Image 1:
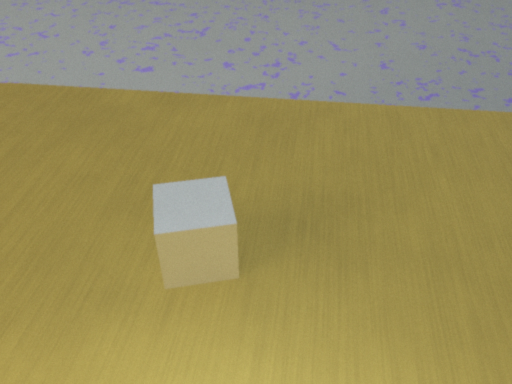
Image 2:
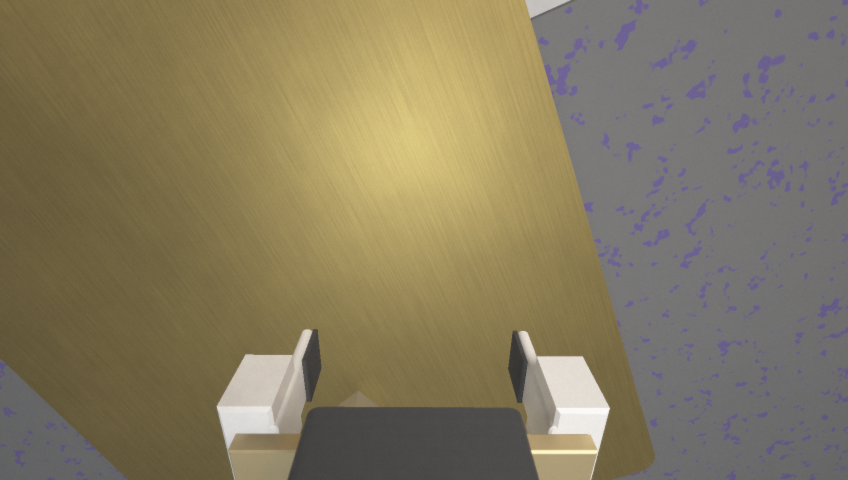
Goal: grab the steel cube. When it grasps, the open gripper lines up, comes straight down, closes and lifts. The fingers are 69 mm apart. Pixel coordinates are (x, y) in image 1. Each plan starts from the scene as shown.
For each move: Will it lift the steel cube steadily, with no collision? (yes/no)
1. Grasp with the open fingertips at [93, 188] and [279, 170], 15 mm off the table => no
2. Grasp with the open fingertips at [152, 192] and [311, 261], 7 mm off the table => no
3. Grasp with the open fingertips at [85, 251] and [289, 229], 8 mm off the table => yes
